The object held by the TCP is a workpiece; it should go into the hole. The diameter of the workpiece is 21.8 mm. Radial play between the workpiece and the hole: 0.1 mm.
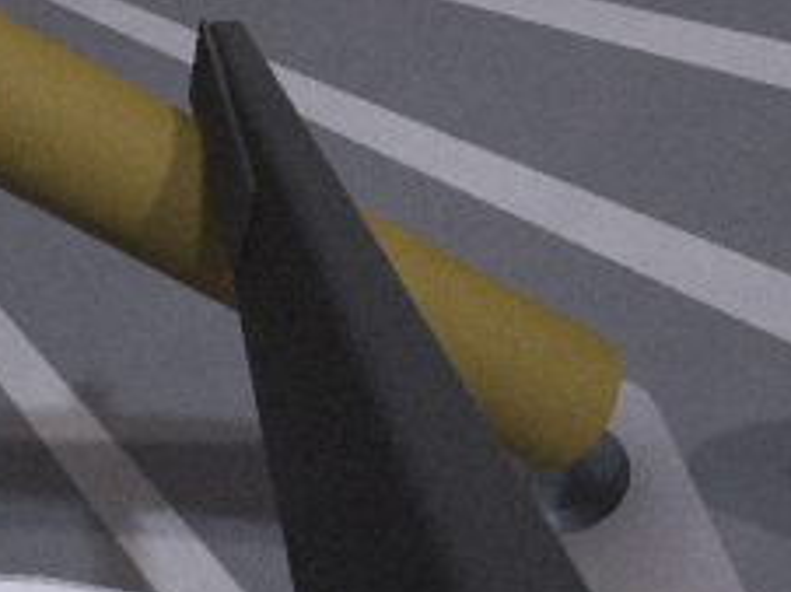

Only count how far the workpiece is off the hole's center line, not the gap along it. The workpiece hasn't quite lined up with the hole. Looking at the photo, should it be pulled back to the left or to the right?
It should be pulled back to the left.

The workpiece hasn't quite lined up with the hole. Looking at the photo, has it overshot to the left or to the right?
It has overshot to the right.

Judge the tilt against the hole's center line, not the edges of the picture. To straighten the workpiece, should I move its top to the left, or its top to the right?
Top to the right

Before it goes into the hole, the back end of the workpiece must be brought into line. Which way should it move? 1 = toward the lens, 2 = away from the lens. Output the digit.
1

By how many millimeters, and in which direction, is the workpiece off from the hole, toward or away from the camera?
4.1 mm away from the camera

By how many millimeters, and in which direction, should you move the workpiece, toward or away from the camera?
4.1 mm toward the camera
